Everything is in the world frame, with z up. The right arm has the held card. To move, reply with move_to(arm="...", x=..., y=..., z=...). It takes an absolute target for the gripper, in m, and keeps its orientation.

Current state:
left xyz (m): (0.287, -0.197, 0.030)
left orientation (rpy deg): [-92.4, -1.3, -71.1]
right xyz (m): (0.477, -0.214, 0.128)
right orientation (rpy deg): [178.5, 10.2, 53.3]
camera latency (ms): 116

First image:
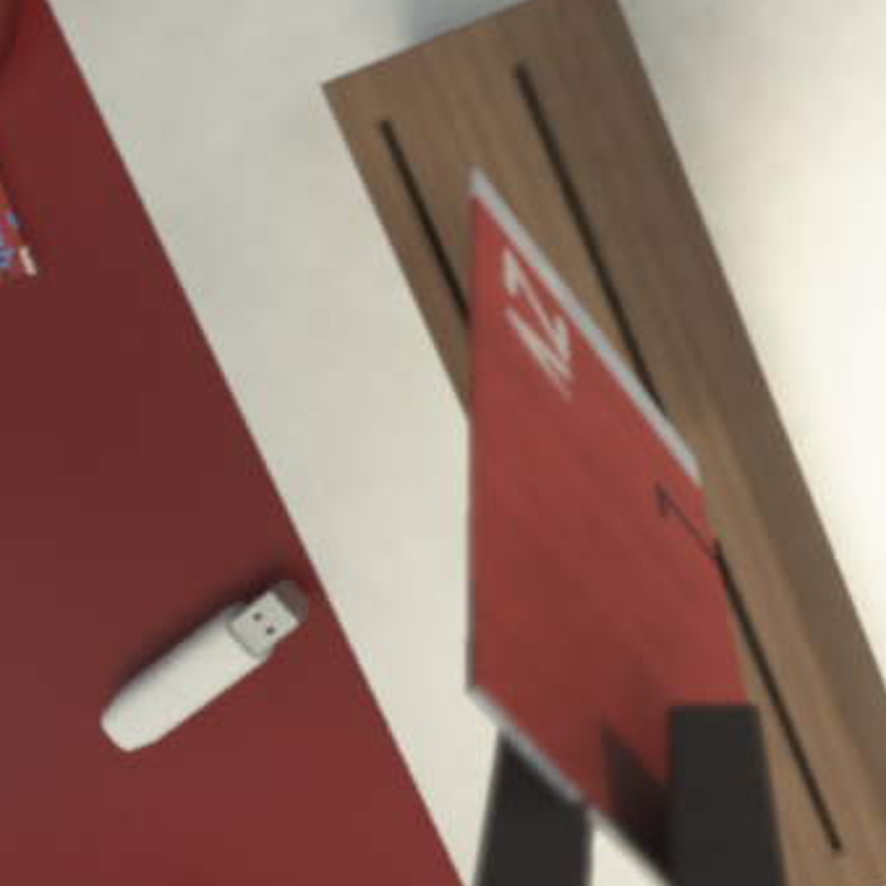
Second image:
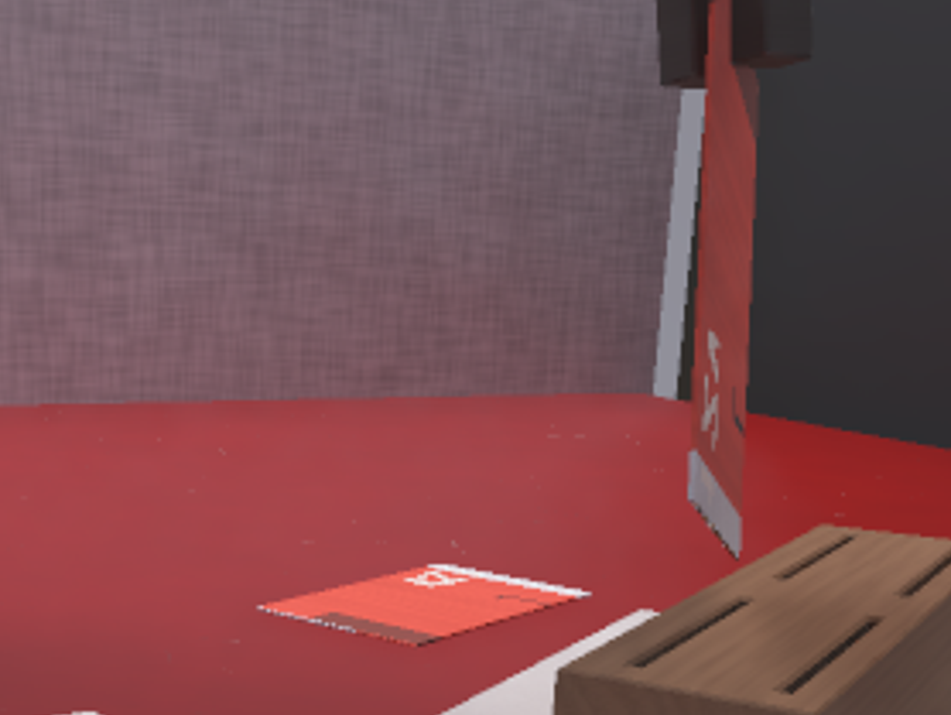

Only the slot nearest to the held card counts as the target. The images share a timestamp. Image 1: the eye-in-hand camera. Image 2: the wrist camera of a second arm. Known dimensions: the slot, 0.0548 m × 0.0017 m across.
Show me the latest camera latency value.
116 ms
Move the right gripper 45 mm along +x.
move_to(arm="right", x=0.522, y=-0.214, z=0.128)
